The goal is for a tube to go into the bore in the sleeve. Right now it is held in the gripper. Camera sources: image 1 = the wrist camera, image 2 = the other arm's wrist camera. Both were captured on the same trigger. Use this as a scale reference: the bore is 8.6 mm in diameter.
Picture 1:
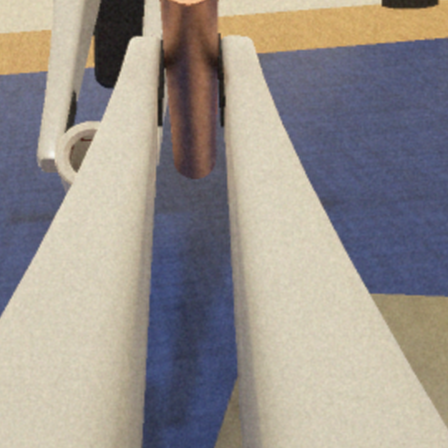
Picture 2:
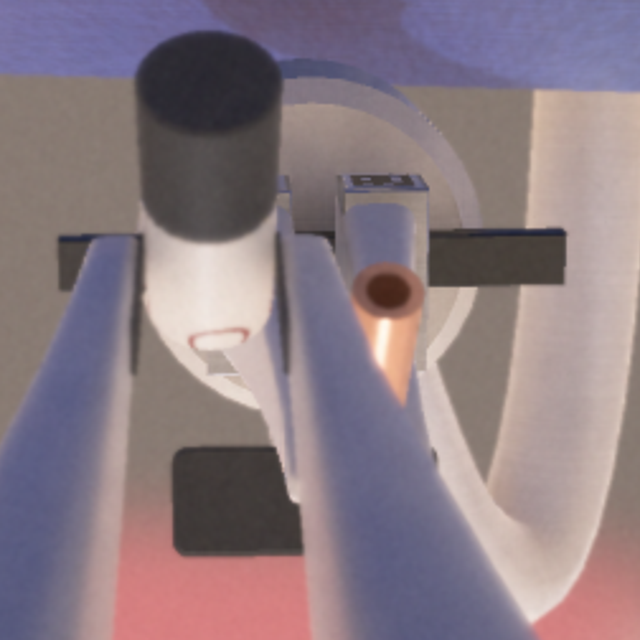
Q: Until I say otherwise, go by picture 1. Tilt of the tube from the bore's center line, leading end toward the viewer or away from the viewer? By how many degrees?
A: 0 degrees
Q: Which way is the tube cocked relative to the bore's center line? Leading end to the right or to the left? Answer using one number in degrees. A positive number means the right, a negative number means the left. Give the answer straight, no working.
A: 0
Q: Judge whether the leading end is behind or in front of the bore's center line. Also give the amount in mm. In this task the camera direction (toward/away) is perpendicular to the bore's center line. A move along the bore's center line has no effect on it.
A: 5 mm in front
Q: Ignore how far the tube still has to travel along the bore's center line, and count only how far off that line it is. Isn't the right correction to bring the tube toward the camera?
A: No
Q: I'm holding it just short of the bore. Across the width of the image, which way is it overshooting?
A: To the right.
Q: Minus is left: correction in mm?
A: -19 mm
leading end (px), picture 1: (194, 158)
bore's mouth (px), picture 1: (90, 153)
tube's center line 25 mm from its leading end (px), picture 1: (192, 103)
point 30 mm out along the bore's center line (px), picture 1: (71, 85)
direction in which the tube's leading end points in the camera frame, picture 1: [0.00, 0.48, 0.88]
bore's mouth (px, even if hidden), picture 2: (210, 300)
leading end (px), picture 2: (388, 290)
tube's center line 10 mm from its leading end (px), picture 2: (380, 341)
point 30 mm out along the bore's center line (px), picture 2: (210, 439)
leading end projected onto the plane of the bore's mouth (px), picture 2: (388, 290)
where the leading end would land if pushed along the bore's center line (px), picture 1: (194, 159)
